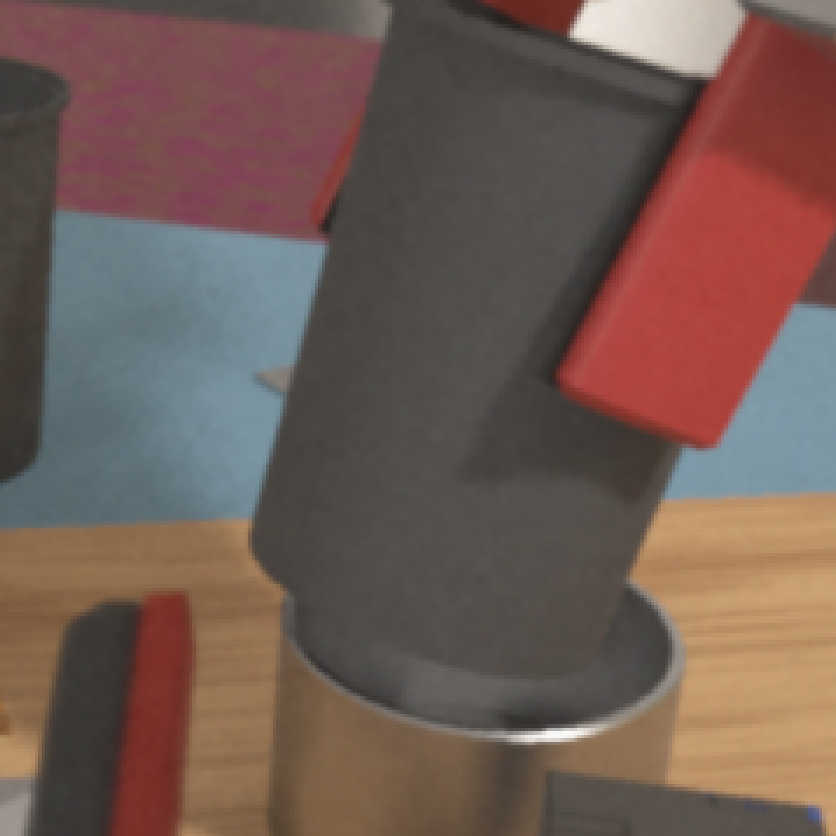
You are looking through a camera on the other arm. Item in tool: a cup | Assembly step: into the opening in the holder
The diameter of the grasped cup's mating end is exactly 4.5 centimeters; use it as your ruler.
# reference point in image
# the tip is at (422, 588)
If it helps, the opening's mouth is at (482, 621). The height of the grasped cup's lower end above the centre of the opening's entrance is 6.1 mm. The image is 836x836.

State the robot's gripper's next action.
Tilt the cup's tail end 12.3 deg left and 9.5 deg towards the camera, pivoting on its tip. Move the cup 8 mm right and 5 mm away from the camera. Then guide it straight in.
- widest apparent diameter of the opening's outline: 381 px
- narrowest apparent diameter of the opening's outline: 190 px
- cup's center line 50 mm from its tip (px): (553, 205)
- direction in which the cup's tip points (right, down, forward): [-0.29, 0.93, 0.21]
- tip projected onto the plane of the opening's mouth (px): (417, 632)
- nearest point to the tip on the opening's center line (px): (487, 578)
